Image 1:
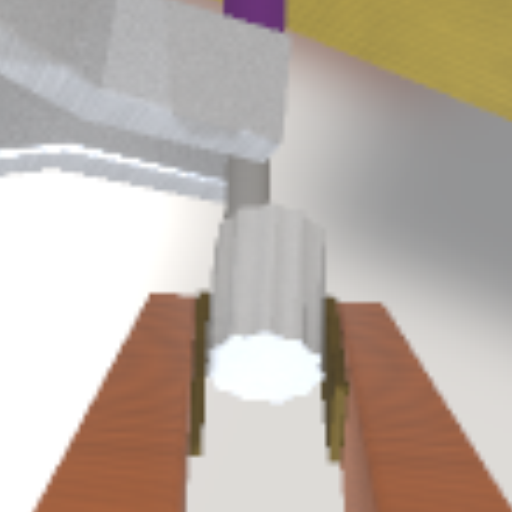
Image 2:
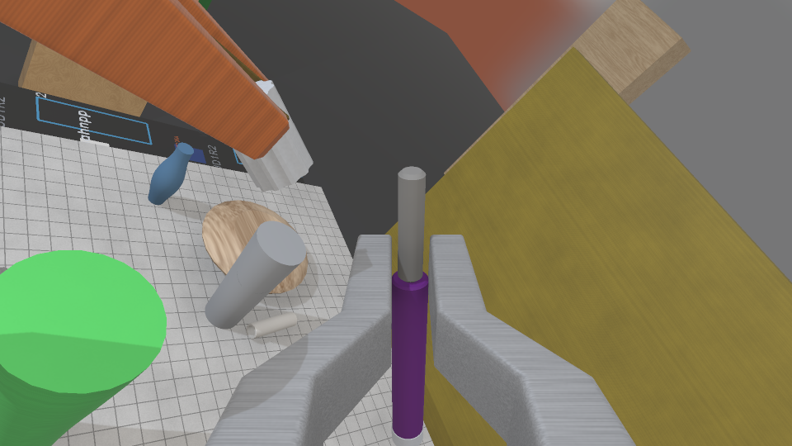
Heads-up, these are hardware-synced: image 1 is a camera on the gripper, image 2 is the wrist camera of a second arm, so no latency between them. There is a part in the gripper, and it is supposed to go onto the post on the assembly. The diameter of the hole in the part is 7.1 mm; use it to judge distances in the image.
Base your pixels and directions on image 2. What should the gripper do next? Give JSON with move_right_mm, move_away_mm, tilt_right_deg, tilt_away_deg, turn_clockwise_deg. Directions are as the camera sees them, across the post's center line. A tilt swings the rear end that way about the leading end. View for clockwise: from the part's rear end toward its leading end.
{"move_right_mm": 30.0, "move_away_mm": 3.9, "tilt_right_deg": 19, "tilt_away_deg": 6, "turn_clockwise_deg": 0}
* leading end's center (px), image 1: [270, 239]
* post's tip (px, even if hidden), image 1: [243, 290]
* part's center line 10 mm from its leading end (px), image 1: [267, 303]
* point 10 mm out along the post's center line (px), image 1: [241, 357]
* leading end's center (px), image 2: [284, 172]
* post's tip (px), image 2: [412, 170]
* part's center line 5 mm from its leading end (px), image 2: [274, 154]
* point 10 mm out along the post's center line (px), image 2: [412, 131]
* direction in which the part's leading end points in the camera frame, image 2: [0.32, 0.74, 0.59]
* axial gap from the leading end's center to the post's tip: 2.5 mm
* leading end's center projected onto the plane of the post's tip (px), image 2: [285, 182]
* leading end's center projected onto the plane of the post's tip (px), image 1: [271, 221]
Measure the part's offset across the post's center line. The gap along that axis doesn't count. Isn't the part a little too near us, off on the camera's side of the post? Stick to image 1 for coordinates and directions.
Yes
